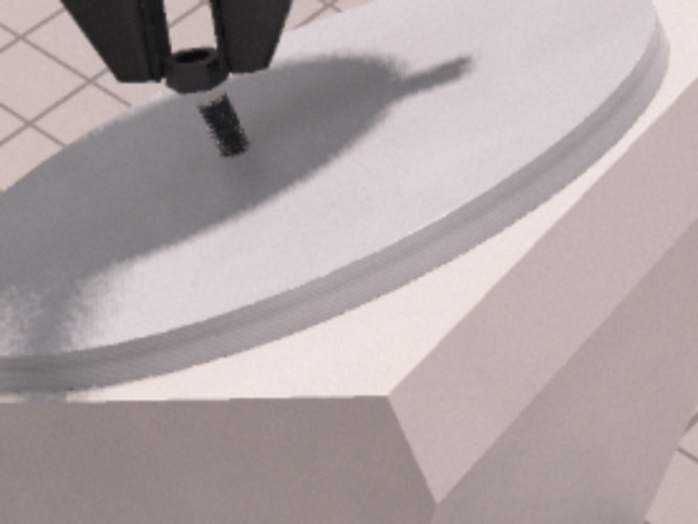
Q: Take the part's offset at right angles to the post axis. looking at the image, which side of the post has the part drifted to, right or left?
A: left

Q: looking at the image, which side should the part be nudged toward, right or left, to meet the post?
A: right

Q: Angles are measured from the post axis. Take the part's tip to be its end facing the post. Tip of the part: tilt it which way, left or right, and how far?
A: 15° to the right

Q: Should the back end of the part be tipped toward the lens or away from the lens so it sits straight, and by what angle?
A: Away from the lens, 5°

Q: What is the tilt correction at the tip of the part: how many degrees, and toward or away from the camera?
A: 5° toward the camera
